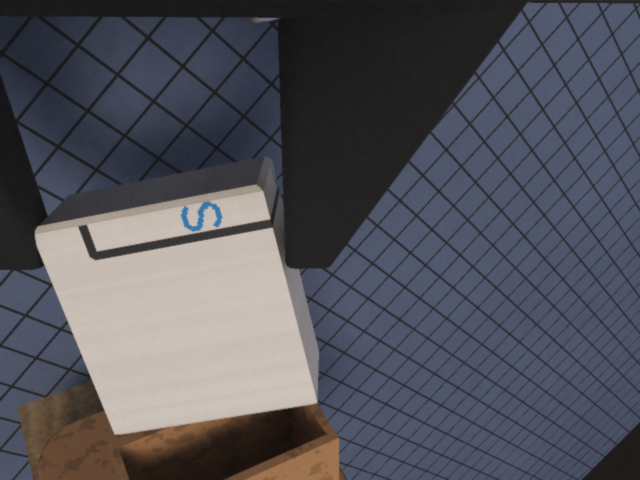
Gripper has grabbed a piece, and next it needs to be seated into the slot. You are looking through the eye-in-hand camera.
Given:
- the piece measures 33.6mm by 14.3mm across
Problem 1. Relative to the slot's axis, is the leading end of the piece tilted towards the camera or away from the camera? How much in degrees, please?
towards, 15°
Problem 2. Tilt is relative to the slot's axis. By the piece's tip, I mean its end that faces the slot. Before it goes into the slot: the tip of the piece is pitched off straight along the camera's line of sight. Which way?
Toward the lens
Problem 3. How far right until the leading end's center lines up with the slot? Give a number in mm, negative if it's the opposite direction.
-1.1
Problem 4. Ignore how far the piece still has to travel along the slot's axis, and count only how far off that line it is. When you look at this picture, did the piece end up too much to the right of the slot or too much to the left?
right
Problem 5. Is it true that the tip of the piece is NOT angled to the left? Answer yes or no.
yes
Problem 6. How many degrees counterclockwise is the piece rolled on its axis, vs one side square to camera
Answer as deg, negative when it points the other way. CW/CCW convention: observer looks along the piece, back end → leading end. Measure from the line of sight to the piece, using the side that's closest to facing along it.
-19
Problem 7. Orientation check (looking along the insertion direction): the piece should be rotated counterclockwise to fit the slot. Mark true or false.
True
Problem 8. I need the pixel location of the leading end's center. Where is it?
(222, 395)
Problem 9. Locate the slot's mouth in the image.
(223, 441)
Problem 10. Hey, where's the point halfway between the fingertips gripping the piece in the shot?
(168, 251)
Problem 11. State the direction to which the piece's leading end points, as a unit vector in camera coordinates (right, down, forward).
[0.20, 0.89, 0.40]
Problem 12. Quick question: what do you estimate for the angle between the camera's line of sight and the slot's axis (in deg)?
38°
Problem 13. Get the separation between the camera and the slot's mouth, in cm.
13.1 cm
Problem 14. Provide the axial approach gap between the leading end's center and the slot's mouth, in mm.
12.8 mm
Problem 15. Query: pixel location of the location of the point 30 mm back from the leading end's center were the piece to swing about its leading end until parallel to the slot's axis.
(202, 256)
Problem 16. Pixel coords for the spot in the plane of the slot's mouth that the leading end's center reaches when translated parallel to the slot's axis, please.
(229, 442)
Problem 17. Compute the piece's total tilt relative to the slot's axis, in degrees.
17°
